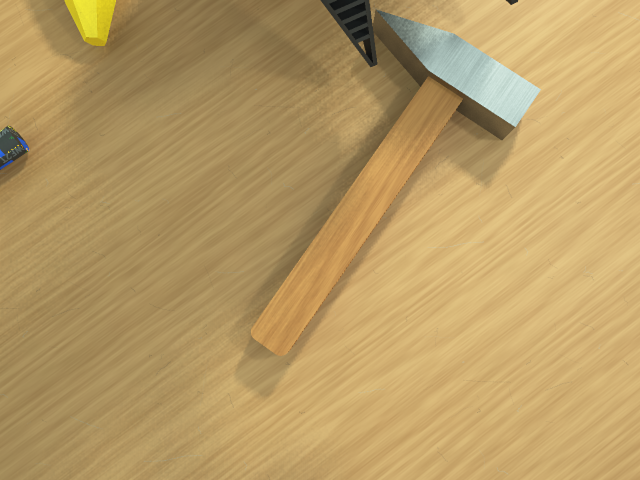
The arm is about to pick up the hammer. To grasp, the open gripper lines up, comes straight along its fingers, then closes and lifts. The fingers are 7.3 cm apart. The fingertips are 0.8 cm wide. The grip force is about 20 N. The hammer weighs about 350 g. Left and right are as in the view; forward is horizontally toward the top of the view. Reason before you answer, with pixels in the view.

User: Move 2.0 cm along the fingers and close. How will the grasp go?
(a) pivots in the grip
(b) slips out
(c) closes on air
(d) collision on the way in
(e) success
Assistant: Open fingertips: (379, 90) and (505, 34)
Their height above the table: 1.4 cm
Way in: clear.
The fingers overlap it by 1.4 cm from their tips.
Width at the pads: 3.0 cm
Once gripped, the pads press on it about 10° from head-on.
Weight: about 350 g
Center of mass: (450, 91)
The pads can hold that.
Answer: e
